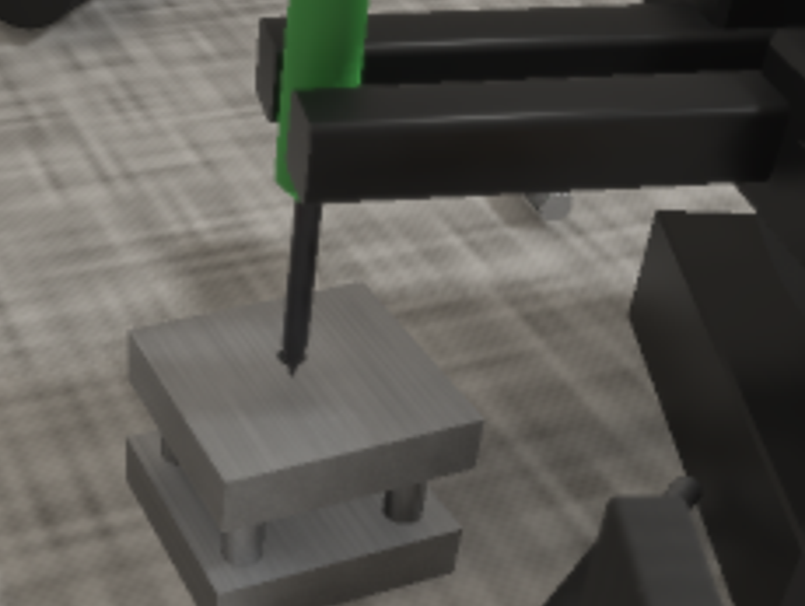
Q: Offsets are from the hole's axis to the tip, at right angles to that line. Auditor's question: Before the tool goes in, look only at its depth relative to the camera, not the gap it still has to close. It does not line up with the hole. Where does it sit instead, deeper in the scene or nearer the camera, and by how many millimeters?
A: Nearer the camera, 4.5 mm

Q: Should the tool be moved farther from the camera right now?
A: Yes

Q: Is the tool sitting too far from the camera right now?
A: No
